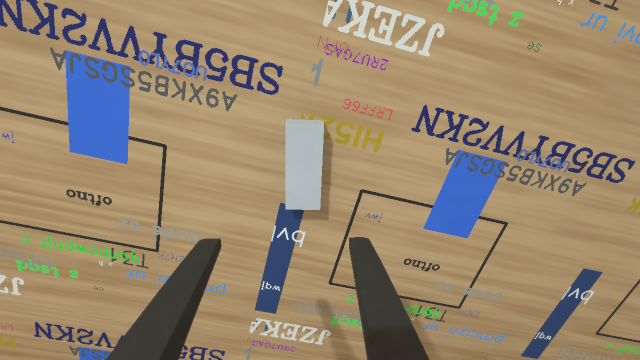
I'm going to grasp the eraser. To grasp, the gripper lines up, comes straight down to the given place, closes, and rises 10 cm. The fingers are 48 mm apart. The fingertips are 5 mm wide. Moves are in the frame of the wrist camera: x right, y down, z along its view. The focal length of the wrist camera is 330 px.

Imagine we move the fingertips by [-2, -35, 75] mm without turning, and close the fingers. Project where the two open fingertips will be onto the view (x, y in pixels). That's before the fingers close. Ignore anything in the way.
[255, 160] and [335, 159]

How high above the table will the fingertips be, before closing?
6 mm

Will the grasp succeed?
Yes
